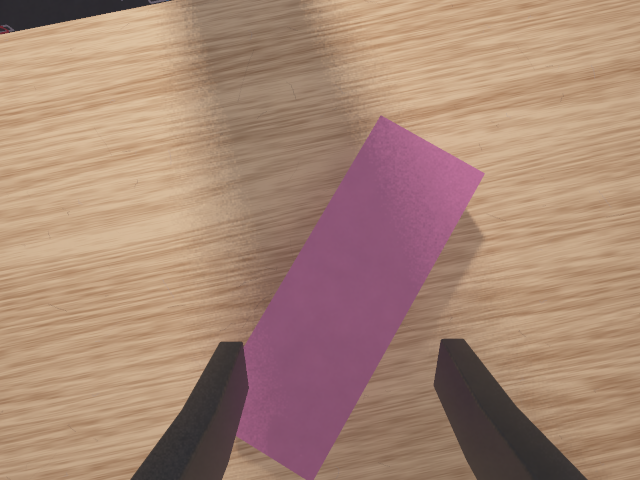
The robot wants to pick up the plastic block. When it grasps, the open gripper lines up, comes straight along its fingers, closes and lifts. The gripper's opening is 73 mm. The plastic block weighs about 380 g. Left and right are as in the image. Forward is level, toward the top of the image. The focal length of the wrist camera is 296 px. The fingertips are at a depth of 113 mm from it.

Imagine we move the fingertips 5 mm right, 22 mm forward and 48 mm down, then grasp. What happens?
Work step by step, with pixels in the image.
Open fingertips: [277, 294] and [410, 292]
Their height above the table: 27 mm
Way in: a finger hits the plastic block at [258, 331].
Answer: A finger hits the plastic block on the way in.
